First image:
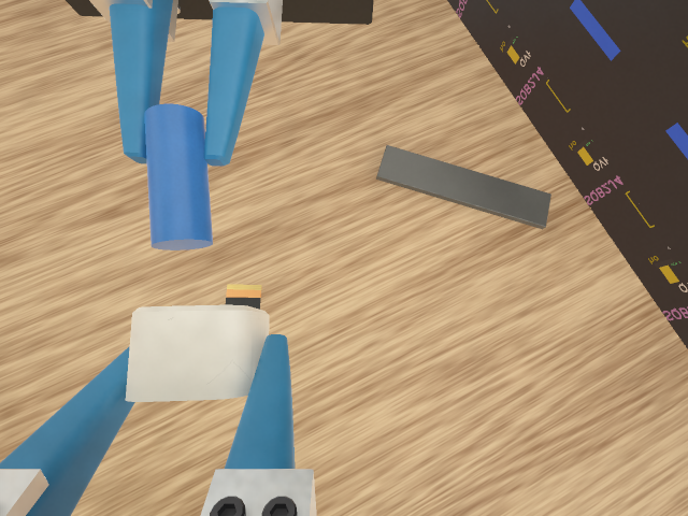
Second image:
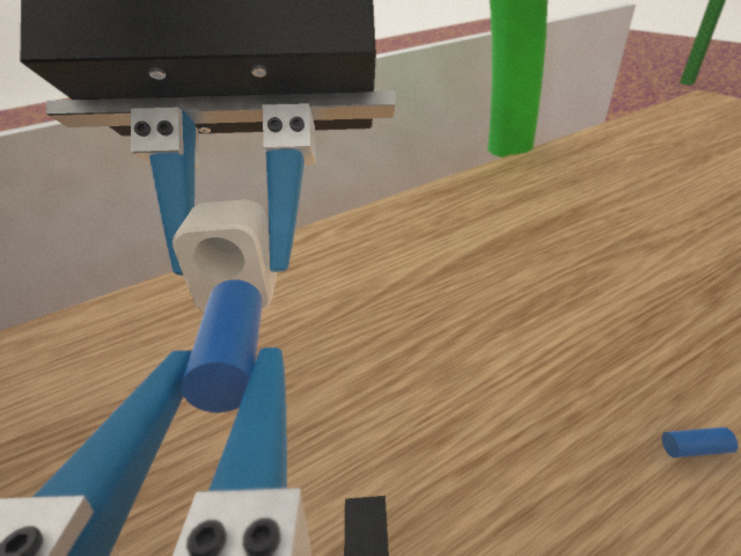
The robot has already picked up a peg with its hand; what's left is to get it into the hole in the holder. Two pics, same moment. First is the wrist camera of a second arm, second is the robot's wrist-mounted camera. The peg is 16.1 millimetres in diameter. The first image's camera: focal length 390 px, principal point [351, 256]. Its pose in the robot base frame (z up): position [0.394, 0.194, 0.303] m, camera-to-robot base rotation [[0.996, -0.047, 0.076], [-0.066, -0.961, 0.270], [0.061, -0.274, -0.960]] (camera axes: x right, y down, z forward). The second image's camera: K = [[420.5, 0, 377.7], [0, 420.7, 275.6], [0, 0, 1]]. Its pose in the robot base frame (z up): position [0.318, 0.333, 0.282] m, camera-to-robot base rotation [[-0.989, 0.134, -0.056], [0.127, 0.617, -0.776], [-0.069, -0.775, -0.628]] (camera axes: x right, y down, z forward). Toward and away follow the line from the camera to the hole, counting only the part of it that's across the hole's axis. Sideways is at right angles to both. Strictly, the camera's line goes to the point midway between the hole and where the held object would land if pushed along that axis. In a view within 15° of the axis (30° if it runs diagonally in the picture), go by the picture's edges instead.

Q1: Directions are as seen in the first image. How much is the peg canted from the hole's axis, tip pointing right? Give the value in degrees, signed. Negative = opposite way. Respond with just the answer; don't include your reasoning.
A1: 6
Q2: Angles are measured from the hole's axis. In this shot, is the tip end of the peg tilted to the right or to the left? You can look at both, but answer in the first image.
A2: It's tilted to the right.
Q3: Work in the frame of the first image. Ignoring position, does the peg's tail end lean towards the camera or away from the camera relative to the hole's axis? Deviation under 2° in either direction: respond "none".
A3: none
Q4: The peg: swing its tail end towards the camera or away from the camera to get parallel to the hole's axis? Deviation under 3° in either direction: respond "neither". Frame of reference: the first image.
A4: neither
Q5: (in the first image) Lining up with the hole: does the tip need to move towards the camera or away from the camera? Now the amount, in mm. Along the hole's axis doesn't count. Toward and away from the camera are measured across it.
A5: towards, 7.9 mm
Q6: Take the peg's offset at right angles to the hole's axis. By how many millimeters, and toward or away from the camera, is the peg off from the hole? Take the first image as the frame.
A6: 7.9 mm away from the camera.
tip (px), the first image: [182, 245]
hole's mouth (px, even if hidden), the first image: [202, 308]
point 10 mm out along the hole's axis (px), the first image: [203, 270]
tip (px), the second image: [236, 301]
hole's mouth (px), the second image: [219, 259]
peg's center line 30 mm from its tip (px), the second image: [222, 365]
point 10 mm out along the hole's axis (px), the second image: [212, 275]
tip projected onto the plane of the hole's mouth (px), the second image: [246, 270]
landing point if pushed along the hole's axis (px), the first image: [179, 310]
